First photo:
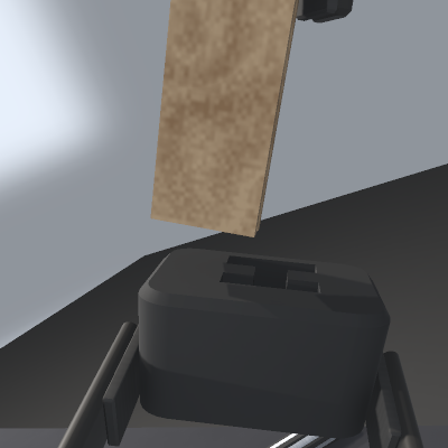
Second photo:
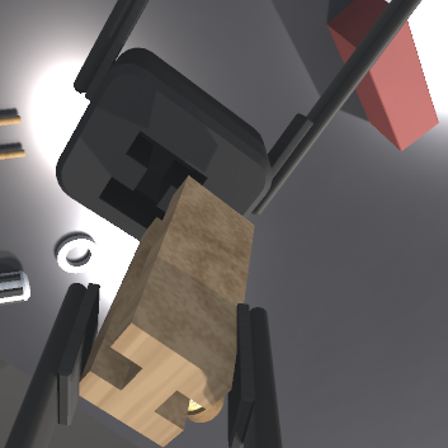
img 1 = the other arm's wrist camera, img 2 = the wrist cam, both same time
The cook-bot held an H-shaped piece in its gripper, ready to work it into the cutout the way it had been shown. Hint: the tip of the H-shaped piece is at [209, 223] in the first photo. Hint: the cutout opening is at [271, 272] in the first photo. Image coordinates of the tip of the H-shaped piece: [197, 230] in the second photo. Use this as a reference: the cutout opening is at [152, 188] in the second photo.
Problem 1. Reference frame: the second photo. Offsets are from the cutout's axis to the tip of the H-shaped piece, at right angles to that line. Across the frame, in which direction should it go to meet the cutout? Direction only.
left
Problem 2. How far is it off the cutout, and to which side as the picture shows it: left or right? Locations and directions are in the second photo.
12.8 mm to the right
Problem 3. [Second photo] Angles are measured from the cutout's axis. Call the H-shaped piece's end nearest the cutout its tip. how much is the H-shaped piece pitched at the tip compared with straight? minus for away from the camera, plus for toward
+4°
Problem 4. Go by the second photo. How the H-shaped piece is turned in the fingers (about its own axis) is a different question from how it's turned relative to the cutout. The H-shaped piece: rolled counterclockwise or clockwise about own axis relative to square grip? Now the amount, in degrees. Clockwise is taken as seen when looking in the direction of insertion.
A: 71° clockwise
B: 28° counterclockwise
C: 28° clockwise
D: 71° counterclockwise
C
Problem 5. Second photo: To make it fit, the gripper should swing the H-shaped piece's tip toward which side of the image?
Left
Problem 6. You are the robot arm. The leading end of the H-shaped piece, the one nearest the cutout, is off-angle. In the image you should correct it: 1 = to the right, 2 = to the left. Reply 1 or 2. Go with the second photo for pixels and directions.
2
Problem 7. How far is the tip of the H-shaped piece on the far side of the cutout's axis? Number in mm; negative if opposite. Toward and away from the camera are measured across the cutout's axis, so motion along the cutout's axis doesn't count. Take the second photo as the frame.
6.5
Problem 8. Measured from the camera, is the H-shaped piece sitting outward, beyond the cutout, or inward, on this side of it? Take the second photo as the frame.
Outward
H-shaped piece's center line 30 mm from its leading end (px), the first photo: [231, 60]
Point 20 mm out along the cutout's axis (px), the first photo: [282, 175]
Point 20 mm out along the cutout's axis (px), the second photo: [146, 217]
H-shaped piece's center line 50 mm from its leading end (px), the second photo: [160, 350]
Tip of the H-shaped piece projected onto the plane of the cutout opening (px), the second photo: [197, 216]
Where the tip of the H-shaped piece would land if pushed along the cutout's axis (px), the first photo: [207, 266]
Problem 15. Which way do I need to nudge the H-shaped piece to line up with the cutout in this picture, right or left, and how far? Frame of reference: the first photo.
Right, 14.3 mm
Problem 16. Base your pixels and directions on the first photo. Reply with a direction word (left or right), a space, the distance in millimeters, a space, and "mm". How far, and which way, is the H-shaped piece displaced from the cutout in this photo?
left 14.3 mm
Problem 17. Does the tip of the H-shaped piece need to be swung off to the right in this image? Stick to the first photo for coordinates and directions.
Yes.
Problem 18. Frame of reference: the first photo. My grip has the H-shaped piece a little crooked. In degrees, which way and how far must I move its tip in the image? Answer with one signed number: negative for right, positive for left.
-4°
